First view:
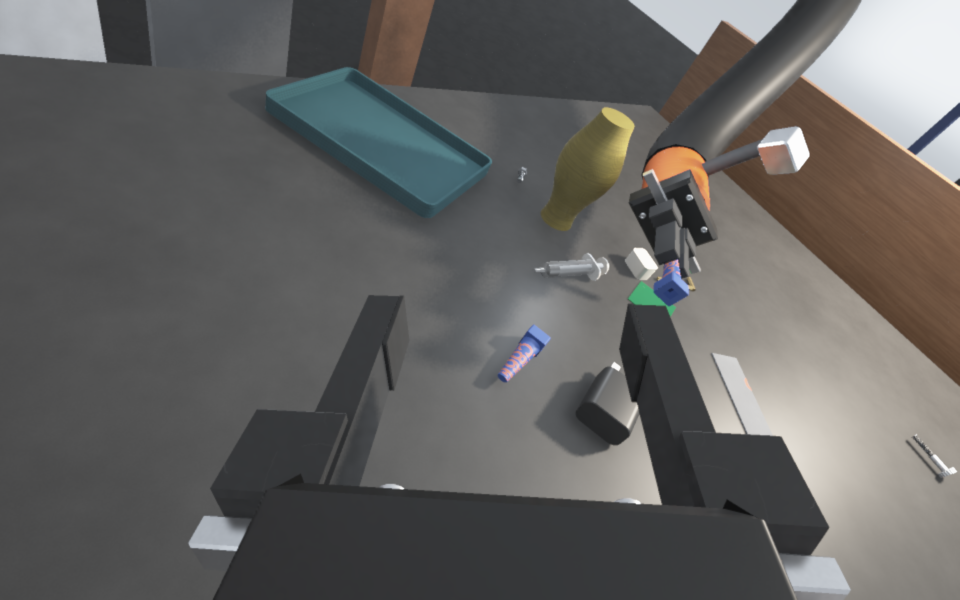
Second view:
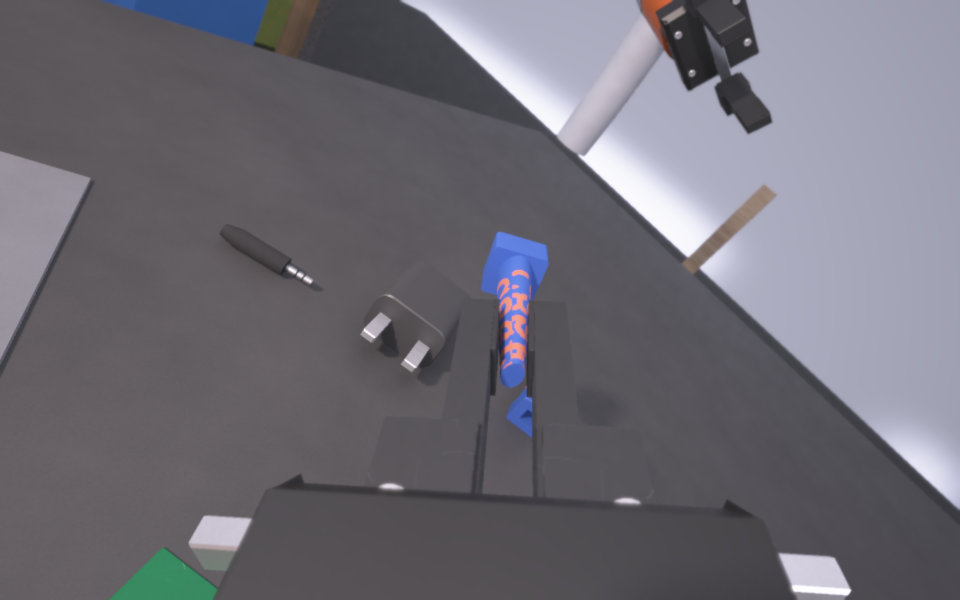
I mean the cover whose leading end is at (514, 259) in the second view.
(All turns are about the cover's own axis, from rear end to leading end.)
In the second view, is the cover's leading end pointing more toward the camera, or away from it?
Away
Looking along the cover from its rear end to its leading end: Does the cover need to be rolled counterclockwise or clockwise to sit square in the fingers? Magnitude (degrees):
17.0° counterclockwise
